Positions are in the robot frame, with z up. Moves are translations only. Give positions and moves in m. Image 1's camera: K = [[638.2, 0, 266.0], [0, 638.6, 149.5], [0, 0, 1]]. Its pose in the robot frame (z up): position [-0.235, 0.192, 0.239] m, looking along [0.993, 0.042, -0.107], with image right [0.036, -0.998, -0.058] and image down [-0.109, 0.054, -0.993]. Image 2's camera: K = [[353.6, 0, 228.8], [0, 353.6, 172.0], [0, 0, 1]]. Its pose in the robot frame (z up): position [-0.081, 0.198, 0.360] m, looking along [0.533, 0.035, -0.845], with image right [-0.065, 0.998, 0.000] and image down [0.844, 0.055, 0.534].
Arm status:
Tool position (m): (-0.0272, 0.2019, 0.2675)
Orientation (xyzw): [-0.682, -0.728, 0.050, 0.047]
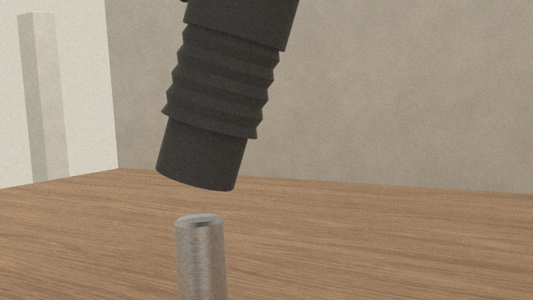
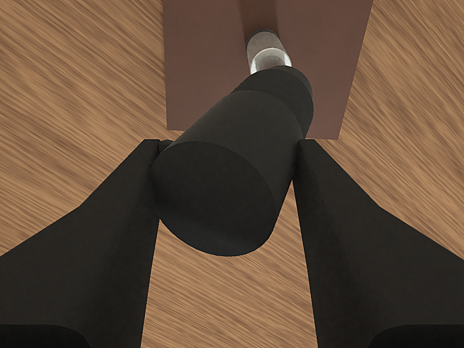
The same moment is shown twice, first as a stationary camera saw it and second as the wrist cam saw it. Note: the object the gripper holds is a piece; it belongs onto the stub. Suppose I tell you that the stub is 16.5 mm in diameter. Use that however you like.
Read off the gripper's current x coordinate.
-0.0272 m

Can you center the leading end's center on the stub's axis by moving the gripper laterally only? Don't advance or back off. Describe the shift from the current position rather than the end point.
(0.0024, 0.0001, 0.0000)
